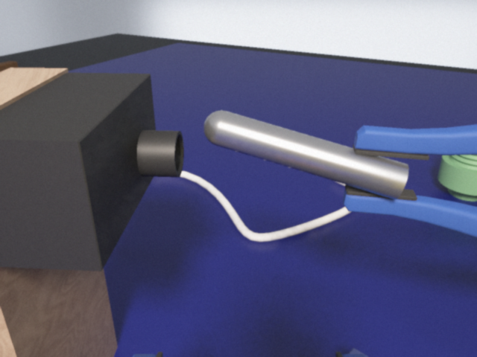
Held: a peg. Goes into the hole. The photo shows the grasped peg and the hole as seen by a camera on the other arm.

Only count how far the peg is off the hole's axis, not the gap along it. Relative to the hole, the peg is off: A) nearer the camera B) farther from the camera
A
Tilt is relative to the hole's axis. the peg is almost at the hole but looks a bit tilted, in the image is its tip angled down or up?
its tip is angled up.
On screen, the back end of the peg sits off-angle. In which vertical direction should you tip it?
Up
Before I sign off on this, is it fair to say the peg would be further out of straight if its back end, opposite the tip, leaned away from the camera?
No
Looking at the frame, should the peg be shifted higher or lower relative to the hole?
Lower
